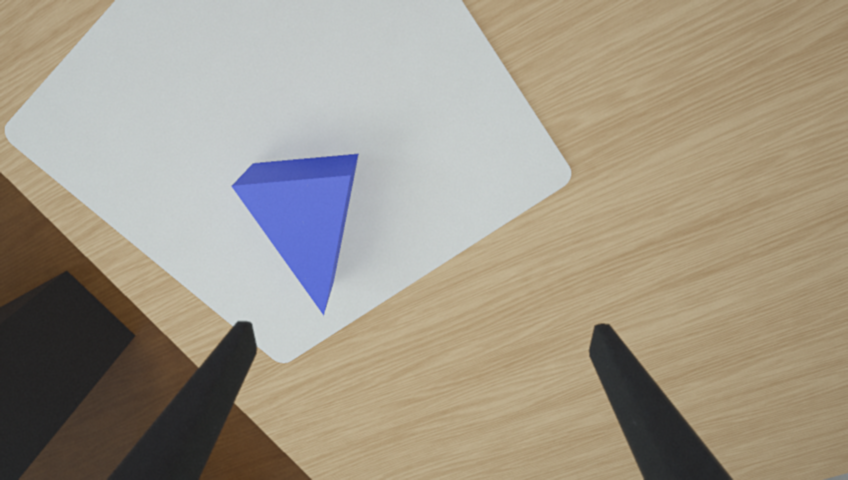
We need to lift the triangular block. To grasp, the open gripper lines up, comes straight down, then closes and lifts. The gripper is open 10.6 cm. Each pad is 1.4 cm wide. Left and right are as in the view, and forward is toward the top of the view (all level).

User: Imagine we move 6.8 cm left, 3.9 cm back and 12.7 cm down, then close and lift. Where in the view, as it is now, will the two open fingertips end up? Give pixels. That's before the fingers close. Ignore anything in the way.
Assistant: [219, 244] and [398, 246]

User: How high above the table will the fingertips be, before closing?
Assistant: 2.5 cm

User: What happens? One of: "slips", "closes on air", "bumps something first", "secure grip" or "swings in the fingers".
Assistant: secure grip
